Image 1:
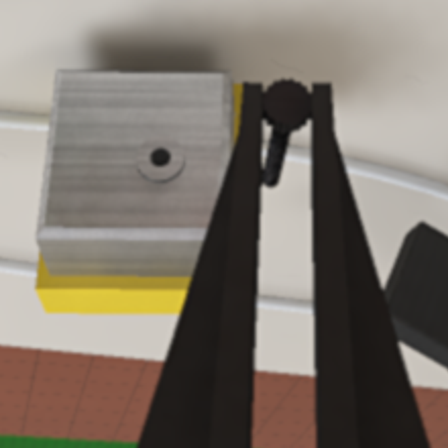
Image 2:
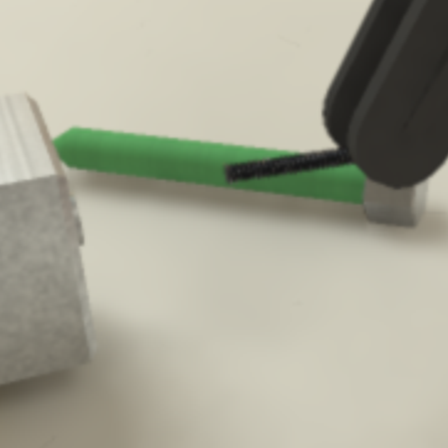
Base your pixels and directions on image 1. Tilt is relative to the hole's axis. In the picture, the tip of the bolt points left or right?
left

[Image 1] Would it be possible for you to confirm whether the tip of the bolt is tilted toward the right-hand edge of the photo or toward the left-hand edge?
It is tilted toward the left-hand edge.

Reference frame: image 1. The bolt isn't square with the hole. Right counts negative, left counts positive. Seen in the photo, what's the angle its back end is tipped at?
-6°

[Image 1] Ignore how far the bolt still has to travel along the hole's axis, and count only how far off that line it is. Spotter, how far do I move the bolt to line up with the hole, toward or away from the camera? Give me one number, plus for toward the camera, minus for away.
-15.1 mm

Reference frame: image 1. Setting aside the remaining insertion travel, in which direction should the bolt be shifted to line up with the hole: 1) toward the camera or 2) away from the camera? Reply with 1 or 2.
2

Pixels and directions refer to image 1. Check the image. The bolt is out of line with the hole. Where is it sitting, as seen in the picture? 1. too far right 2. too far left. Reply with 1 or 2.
1

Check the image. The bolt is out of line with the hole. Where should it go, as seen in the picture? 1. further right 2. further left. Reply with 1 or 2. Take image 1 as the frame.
2

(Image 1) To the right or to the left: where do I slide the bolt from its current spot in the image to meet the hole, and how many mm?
To the left, 17.3 mm
